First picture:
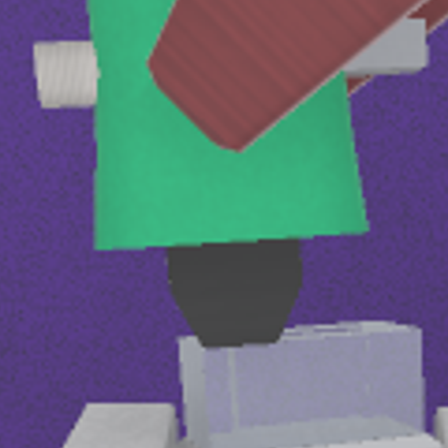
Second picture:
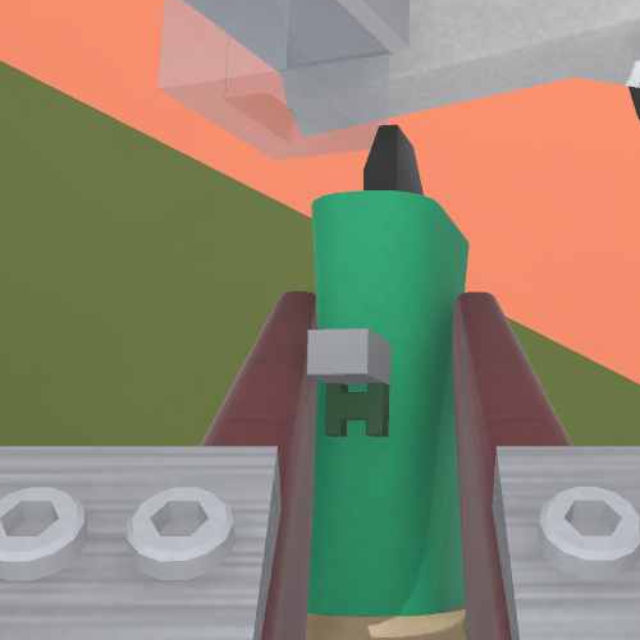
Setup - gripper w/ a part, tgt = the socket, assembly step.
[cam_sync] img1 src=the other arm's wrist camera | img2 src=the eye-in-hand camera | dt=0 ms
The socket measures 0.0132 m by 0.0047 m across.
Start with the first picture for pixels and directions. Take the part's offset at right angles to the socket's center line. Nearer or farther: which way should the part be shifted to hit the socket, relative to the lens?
Farther
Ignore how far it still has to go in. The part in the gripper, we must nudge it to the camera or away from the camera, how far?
Away from the camera, 10.2 mm.
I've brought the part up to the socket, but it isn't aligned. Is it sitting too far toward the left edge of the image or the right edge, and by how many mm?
The left edge, 5.3 mm
